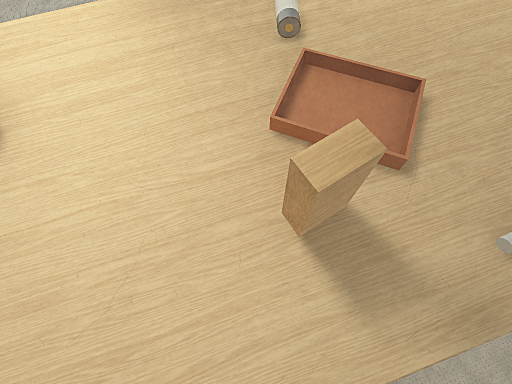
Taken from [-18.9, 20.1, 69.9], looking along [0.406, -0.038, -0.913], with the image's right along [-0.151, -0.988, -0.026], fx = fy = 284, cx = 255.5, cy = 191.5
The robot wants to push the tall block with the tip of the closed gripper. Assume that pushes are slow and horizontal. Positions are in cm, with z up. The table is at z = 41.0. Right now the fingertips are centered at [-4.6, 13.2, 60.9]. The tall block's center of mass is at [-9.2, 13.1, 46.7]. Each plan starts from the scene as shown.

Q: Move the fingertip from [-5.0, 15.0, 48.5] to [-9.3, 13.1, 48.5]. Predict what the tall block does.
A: It starts to tip over.

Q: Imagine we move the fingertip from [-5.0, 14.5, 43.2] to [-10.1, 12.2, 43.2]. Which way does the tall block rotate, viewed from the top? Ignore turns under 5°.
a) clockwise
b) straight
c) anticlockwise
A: a
